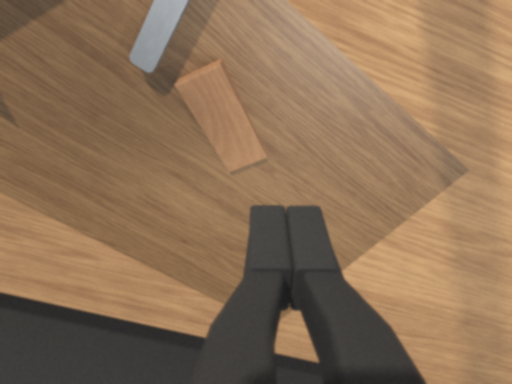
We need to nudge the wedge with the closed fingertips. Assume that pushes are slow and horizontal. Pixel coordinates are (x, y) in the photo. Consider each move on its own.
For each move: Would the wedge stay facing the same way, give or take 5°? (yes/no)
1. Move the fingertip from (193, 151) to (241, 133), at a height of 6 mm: no
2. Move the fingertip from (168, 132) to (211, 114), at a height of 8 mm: yes
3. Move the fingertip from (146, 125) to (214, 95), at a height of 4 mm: no
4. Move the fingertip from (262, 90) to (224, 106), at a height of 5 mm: yes
